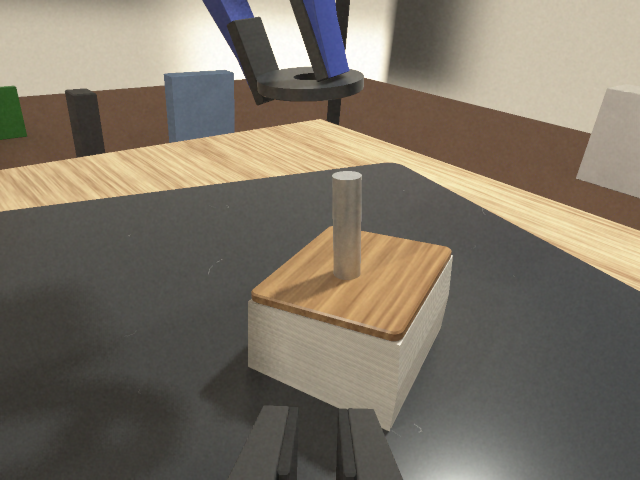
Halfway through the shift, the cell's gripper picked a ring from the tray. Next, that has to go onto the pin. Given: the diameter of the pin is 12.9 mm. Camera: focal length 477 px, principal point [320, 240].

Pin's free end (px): [346, 175]
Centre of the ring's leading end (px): [310, 88]
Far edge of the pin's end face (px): [346, 171]
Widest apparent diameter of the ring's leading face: 106 px
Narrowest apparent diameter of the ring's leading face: 24 px
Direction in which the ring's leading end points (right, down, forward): [0.03, 0.86, 0.50]
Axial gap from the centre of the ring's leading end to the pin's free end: 36.6 mm
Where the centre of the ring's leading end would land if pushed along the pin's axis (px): [313, 175]

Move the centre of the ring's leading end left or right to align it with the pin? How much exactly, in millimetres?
14.5 mm right

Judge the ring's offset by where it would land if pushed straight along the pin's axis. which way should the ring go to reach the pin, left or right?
right

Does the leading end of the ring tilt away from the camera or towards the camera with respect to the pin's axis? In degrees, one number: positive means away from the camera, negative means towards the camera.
5

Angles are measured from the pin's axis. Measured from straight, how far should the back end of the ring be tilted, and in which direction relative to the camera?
5°, away from the camera
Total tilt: 5°
